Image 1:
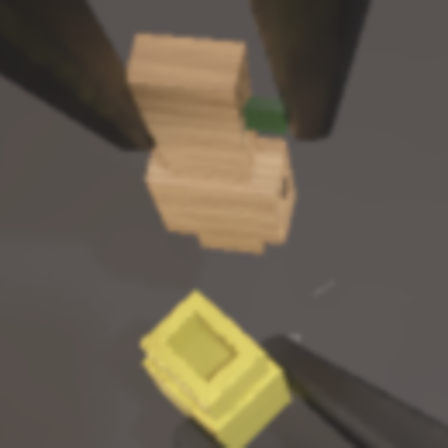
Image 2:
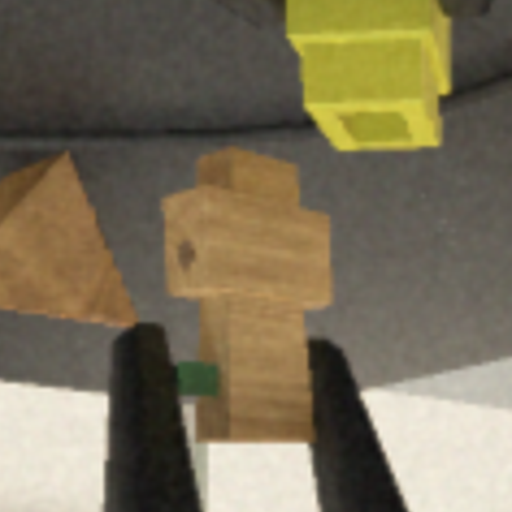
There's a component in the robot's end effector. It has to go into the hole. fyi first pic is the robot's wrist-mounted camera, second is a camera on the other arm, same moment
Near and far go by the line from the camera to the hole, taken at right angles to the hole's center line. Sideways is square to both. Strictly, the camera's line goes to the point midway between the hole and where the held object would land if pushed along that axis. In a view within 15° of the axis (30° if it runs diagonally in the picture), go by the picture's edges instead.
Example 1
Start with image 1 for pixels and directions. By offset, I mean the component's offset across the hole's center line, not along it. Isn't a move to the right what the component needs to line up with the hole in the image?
No
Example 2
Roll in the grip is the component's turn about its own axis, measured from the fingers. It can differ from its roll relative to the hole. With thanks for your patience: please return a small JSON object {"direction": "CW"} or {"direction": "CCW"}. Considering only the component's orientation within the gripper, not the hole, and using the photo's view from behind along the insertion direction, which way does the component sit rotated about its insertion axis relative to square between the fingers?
{"direction": "CW"}
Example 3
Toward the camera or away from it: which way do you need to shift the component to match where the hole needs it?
Toward
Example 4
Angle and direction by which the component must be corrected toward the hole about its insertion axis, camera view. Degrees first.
35° clockwise
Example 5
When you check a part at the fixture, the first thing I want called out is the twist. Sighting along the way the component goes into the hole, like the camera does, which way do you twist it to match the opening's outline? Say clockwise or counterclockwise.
clockwise
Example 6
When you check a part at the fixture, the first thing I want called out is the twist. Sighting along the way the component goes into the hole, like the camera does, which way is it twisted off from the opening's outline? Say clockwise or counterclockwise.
counterclockwise
